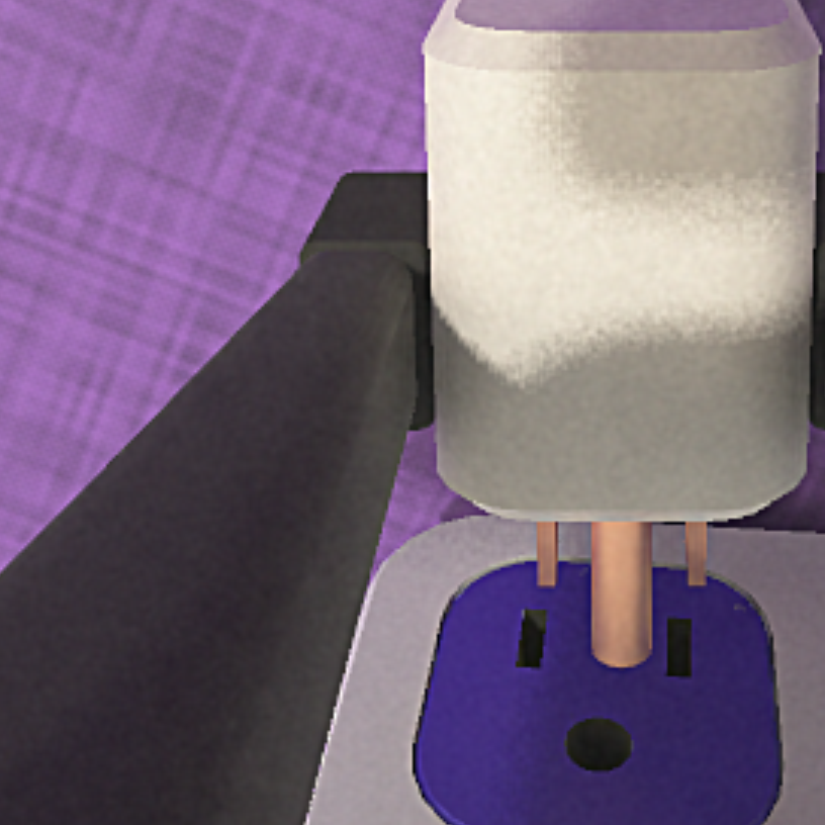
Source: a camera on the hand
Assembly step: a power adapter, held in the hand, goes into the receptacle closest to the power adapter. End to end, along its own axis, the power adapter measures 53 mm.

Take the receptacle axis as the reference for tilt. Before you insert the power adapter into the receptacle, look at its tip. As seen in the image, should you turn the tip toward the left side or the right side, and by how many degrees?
The left side, 2 degrees

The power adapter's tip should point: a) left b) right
a

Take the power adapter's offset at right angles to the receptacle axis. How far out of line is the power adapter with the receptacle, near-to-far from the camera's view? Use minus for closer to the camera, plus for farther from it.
+2.8 mm

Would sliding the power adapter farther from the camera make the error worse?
Yes

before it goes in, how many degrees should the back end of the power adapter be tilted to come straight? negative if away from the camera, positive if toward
+5°

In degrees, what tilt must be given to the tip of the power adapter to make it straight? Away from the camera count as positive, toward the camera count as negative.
+5°

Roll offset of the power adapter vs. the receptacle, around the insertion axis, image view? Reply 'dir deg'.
ccw 2

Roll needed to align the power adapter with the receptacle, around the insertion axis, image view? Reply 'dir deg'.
cw 2
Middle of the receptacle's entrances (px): (602, 687)
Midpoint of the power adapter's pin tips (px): (621, 604)
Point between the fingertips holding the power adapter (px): (621, 255)
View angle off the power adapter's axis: 54 degrees
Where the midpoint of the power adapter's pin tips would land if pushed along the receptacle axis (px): (619, 663)
